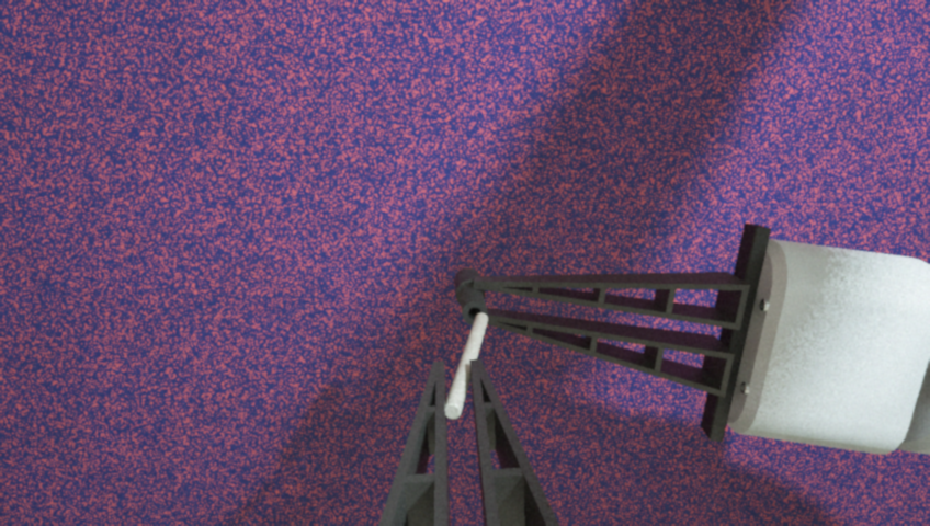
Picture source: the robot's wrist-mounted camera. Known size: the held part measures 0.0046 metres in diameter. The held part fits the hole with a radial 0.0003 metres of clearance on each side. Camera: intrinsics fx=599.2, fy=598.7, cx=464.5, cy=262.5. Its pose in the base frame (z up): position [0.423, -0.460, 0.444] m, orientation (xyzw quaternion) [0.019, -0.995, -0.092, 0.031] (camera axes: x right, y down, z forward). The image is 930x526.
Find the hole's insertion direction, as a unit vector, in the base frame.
[0.00, -0.05, -1.00]
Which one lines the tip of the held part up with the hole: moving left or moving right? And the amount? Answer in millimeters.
left, 2 mm
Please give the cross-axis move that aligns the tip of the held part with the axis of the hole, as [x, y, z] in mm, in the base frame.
[1.5, 2.6, -0.1]
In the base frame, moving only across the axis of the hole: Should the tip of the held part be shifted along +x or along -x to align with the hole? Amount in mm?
+x, 2 mm
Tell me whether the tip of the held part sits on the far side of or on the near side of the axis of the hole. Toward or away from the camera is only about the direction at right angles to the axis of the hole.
near side
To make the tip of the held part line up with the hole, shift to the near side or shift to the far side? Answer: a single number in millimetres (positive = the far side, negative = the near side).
2
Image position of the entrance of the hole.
x=474, y=313
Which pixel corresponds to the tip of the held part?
x=481, y=318
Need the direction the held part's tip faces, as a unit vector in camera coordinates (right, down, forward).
[0.14, -0.25, 0.96]
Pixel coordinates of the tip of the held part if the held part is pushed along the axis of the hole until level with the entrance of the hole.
x=479, y=307
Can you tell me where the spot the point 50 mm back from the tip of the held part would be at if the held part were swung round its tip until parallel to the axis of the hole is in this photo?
x=496, y=374
